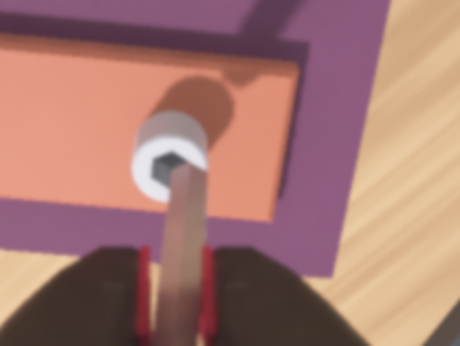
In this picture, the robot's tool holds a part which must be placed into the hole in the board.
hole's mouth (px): (170, 169)
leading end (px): (189, 179)
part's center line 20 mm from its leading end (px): (182, 258)
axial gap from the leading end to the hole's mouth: 5.3 mm
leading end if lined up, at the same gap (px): (170, 188)
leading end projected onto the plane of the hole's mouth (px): (189, 161)

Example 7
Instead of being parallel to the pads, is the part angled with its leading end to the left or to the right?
right

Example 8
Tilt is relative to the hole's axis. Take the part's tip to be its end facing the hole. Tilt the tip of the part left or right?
Left

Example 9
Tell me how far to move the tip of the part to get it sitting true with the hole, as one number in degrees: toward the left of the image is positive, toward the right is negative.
3°

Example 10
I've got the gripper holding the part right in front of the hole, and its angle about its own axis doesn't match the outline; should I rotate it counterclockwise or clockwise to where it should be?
Rotate it 6° clockwise.

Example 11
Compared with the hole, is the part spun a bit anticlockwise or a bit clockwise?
anticlockwise

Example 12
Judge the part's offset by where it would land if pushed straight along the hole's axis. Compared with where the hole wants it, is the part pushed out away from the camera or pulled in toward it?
Pulled in
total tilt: 3°
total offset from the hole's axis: 3.0 mm
